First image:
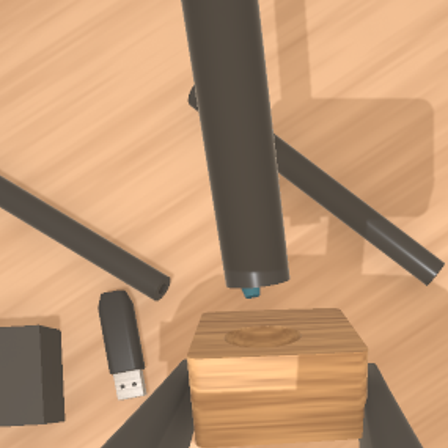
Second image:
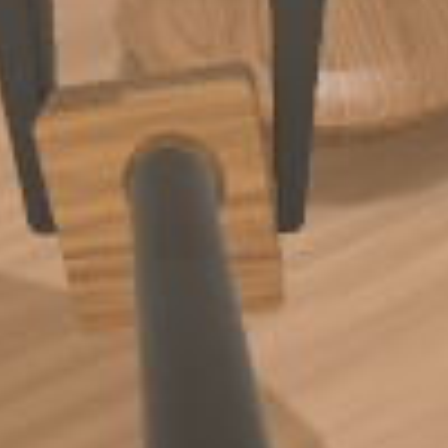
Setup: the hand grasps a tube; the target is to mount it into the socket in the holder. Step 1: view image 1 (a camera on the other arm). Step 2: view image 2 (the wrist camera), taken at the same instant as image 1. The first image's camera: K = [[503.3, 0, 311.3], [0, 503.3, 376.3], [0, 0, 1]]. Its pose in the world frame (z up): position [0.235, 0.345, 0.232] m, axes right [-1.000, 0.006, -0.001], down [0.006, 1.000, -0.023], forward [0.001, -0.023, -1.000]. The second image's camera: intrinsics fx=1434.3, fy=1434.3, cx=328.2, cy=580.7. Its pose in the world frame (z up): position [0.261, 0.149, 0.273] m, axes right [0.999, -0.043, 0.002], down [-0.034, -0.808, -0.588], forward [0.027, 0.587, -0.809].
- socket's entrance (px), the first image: [263, 336]
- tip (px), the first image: [258, 282]
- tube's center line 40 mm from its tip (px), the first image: [226, 45]
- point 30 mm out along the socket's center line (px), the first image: [256, 182]
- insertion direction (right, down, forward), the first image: [0.01, 0.93, 0.36]
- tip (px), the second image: [170, 189]
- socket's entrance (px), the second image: [174, 184]
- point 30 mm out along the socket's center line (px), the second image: [163, 246]
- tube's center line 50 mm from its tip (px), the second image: [187, 312]
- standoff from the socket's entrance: 11.8 mm
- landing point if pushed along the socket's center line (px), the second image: [174, 167]
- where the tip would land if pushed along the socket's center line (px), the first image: [260, 339]
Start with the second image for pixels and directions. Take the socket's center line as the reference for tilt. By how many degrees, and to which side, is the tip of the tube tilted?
5° to the left
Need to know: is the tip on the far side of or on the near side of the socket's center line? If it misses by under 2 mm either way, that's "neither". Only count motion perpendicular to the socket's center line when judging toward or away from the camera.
near side
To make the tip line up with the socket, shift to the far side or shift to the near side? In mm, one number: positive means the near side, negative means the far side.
-2.7
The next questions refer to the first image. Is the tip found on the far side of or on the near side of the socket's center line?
near side
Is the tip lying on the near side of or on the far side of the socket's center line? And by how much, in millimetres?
near side, 2.7 mm
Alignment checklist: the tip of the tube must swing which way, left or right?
left
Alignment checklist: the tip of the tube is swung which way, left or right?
right
